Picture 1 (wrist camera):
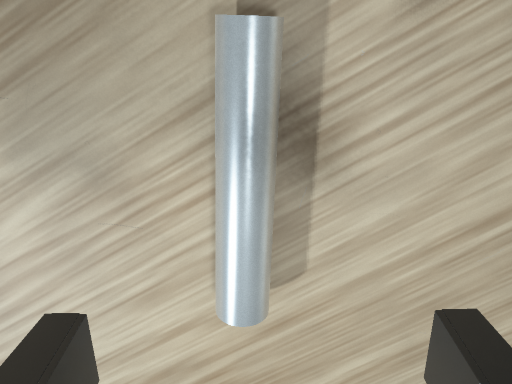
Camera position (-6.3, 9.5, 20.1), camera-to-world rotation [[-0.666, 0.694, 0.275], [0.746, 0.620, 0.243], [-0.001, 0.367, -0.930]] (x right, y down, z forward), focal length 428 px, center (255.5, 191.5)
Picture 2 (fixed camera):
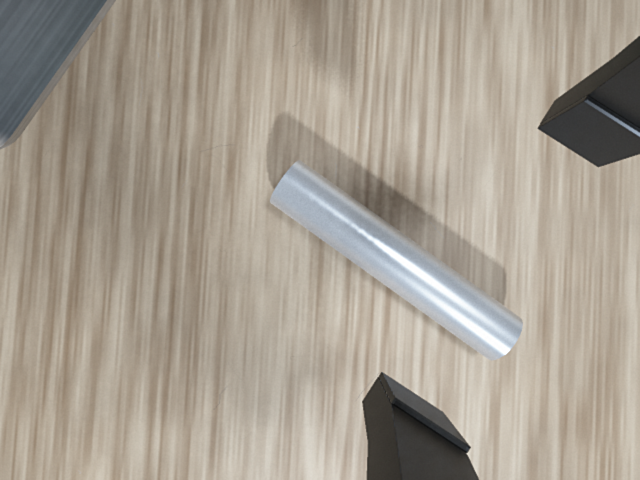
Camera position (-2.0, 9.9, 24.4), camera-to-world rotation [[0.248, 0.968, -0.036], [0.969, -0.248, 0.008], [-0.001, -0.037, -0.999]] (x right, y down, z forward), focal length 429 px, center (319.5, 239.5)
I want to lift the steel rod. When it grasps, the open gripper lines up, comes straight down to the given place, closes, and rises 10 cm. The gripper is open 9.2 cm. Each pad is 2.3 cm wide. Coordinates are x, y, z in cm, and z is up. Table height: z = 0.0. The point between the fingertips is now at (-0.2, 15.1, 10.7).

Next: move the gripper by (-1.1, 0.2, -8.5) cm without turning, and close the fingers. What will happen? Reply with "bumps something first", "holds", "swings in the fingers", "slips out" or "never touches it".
slips out

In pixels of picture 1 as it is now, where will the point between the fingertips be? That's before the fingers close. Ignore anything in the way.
(278, 202)
